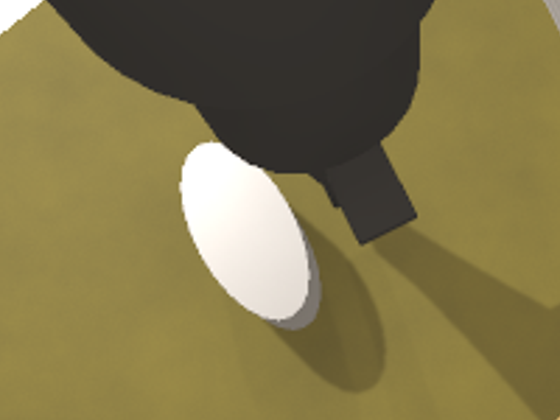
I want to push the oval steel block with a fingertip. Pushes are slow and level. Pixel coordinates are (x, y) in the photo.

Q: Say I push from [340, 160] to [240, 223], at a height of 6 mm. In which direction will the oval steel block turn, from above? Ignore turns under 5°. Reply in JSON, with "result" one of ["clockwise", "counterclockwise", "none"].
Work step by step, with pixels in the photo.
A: In the photo, it goes mostly left.
The center of mass is at [254, 241]. Projected to the push's height, it's at [261, 247].
The push's line passes above the center of mass.
Pushing left, above the center of mass, turns it counterclockwise.
Answer: {"result": "counterclockwise"}
